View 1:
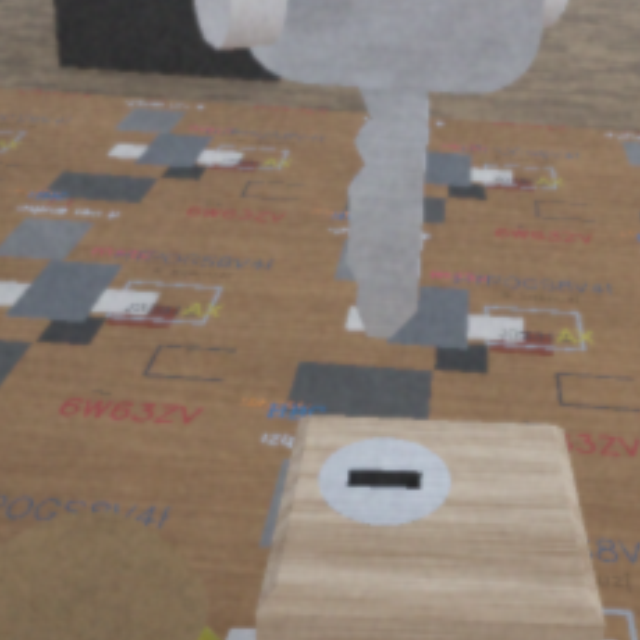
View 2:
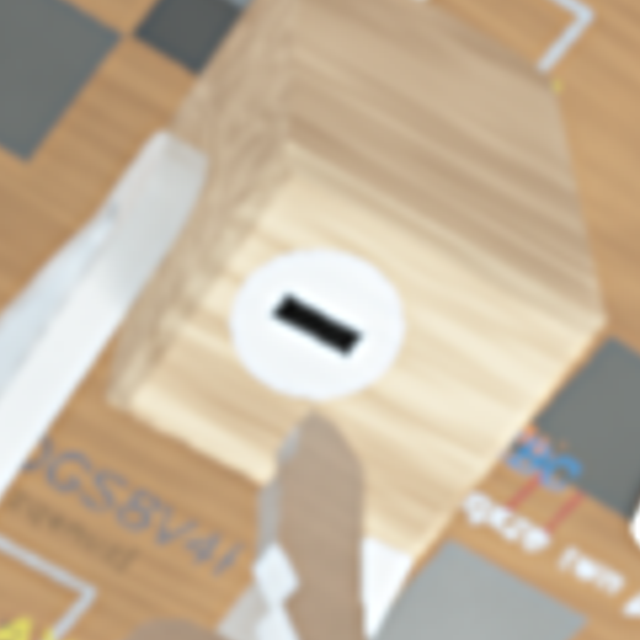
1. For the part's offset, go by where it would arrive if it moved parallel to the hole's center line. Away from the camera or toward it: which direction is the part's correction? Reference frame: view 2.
Away from the camera.
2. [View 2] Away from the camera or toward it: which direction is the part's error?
Toward the camera.
